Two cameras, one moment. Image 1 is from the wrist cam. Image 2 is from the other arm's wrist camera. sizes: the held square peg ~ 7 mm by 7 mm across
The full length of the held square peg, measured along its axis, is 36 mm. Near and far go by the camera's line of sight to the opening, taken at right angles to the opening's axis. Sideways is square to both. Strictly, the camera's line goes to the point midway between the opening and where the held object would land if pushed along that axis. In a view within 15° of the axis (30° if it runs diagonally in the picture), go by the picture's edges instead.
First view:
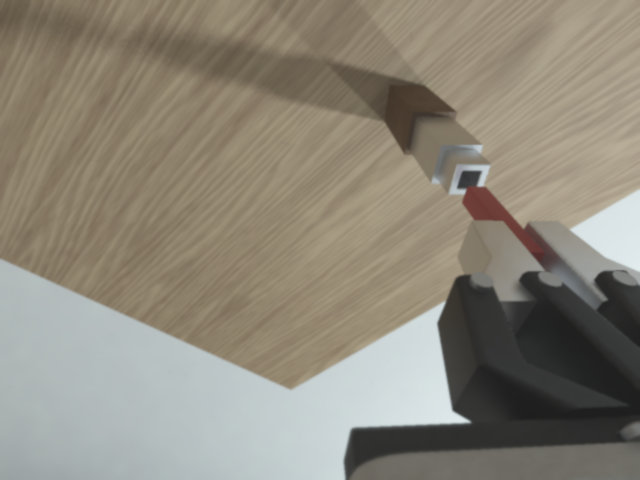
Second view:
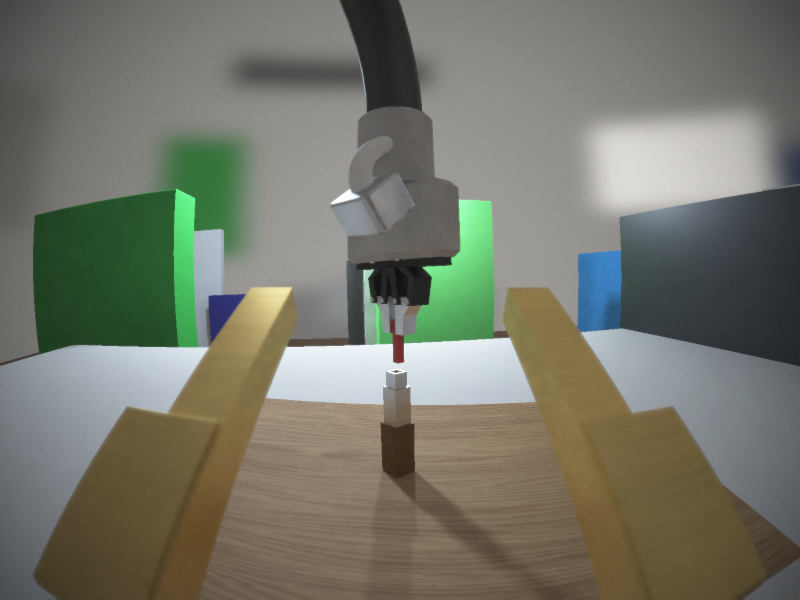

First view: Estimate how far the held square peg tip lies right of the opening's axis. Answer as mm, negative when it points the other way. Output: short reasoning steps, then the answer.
Tip at (473, 195), opening at (469, 180)
Gap along the axis ≈ 7.9 mm
Pushed straight in, it lands at (465, 184)
Its miss has a component of 6.0 px left
Scale that way ≈ 2.95 px/mm
Offset = 6.0 / 2.95 = 2.0 mm
Final answer: -2.0
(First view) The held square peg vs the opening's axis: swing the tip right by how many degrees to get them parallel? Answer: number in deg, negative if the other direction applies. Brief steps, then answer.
Tip at (473, 195)
10 mm back along its center line: (486, 210)
If it were straight, that would be at (486, 210)
The difference has a component of 0.2 px left
At about 3.31 px/mm, that's 0.2 / 3.31 = 0.1 mm
Its tail end leans asin(0.1 / 10) = 1° that way, so its tip points right
Final answer: -1
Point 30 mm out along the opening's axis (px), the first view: (509, 227)
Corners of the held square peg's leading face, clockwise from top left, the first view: (467, 186), (487, 186), (480, 203), (461, 203)
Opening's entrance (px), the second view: (396, 371)
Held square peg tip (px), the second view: (398, 362)
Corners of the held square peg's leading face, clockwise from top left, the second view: (392, 362), (399, 360), (404, 362), (397, 363)
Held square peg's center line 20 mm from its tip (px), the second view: (398, 338)
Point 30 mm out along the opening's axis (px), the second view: (395, 336)
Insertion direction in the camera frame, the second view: [0.02, 1.00, 0.07]
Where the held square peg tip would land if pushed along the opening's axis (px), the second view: (398, 371)
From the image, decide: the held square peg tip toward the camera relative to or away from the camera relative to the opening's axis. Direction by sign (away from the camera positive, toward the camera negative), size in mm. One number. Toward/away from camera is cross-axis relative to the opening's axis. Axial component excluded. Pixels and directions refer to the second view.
0.3
